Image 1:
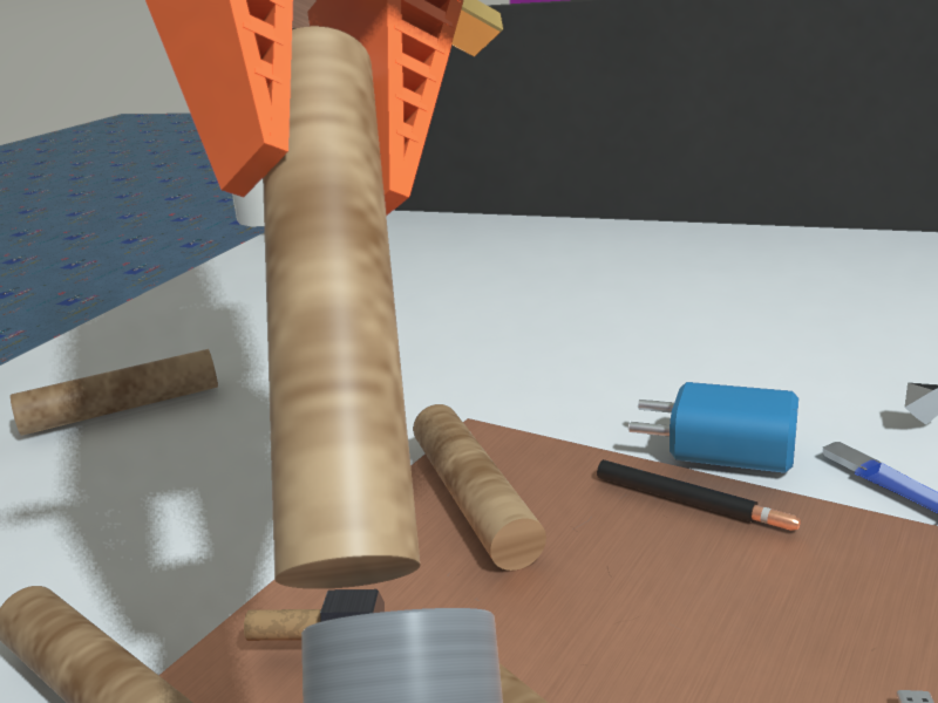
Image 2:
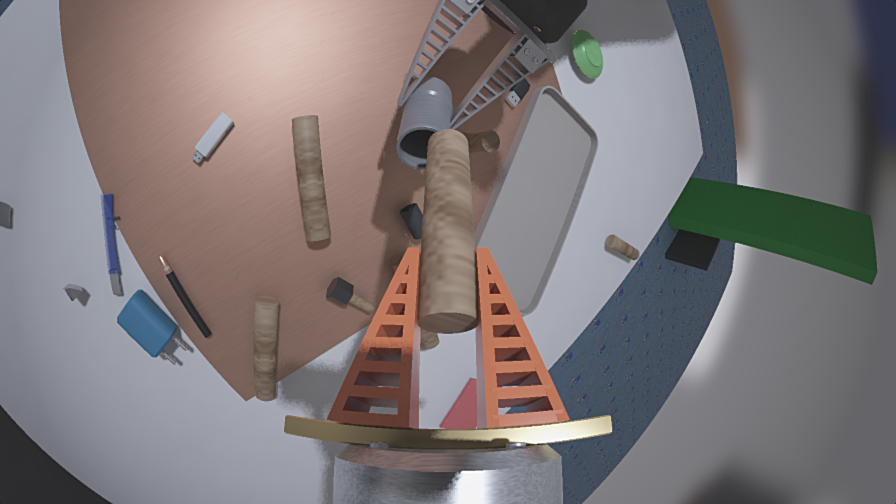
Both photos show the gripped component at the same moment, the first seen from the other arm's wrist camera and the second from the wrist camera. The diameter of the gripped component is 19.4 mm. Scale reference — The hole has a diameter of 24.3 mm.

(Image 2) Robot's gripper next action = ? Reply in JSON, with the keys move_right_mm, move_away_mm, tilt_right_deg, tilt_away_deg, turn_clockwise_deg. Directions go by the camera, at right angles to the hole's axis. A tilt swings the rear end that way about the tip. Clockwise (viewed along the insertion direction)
{"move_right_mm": -12.2, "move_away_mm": 6.9, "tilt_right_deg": 0, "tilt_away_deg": -3, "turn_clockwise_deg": 0}
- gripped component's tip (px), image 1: [348, 573]
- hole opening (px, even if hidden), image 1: [398, 622]
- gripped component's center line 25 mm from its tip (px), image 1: [337, 401]
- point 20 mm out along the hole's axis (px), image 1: [390, 488]
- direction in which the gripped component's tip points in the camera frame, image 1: [0.12, 0.90, -0.42]
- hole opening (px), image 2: [423, 149]
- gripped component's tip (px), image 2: [448, 145]
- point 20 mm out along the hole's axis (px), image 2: [420, 174]
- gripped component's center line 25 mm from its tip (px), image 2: [448, 180]
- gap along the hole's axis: 5.6 mm
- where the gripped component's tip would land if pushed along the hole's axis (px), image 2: [447, 139]
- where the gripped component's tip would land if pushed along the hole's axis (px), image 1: [350, 615]
